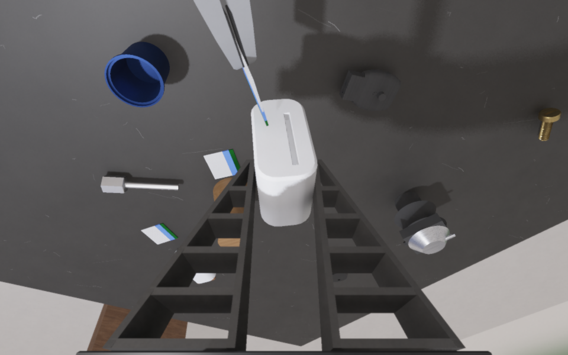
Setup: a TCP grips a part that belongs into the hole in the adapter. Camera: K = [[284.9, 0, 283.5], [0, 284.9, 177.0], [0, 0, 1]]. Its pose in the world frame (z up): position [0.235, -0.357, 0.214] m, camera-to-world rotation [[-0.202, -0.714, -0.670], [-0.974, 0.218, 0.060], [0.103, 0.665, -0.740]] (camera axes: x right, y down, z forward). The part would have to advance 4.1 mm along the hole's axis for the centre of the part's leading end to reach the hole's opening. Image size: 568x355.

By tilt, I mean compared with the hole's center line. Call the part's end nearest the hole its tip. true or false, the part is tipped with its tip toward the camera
false

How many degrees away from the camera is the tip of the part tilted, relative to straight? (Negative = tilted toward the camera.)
13.0°

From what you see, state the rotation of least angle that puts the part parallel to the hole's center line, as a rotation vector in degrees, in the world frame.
[4, 12, -9]

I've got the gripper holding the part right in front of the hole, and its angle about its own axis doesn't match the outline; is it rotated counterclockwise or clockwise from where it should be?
It's rotated 13.0° counterclockwise from where it should be.

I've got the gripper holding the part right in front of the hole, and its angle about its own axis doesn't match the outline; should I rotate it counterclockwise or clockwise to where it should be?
Rotate it 13.0° clockwise.

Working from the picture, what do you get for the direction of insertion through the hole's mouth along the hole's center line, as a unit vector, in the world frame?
[-0.97, 0.18, -0.18]
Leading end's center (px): [257, 101]

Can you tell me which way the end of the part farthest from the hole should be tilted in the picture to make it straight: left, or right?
Right

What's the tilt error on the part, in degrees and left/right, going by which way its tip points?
8.5° right

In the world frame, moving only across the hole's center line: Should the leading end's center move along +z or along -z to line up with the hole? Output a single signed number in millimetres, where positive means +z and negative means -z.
19.9
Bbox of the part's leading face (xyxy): [246, 79, 268, 126]

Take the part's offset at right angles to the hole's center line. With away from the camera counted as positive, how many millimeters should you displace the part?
-19.5 mm

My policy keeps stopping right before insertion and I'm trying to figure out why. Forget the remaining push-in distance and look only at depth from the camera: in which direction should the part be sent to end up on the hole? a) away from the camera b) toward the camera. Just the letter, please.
b

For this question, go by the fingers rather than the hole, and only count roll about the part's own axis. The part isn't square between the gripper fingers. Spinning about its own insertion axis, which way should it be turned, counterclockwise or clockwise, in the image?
counterclockwise
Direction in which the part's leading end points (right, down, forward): [0.14, 0.41, 0.90]
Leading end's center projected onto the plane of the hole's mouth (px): [257, 108]
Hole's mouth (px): [290, 136]
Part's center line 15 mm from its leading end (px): [249, 77]
